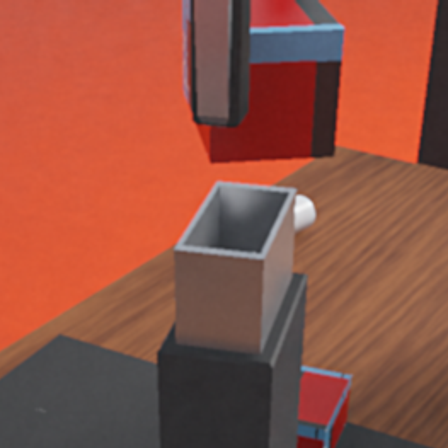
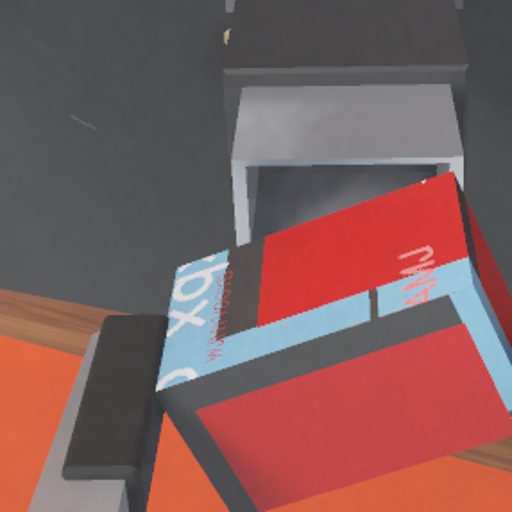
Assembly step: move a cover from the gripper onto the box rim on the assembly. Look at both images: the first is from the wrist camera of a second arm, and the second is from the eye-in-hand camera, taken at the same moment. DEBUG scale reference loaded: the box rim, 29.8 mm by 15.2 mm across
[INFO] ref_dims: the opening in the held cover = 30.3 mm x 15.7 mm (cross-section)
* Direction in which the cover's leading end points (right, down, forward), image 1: [0.01, 0.79, 0.61]
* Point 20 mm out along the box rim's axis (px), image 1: (241, 102)
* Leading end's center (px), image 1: (253, 123)
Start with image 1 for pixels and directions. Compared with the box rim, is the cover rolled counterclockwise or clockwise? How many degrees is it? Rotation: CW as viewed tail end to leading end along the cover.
Counterclockwise, 22°
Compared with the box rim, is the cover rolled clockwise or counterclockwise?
Counterclockwise
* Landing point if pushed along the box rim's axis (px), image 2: (344, 194)
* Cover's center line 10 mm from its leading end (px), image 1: (255, 61)
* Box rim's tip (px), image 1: (238, 217)
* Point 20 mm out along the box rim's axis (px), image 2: (350, 316)
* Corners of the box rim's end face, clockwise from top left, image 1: (217, 181), (296, 188), (264, 259), (173, 249)
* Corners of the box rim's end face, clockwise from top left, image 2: (231, 160), (464, 156), (461, 253), (237, 256)
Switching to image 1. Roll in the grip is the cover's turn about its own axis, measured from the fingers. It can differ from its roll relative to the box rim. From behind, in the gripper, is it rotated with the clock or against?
against
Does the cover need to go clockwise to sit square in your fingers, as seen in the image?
Yes
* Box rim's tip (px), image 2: (348, 207)
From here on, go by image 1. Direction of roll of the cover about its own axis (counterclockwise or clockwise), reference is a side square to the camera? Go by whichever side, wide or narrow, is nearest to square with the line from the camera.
Counterclockwise
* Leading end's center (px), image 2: (345, 281)
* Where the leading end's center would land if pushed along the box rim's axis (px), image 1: (250, 217)
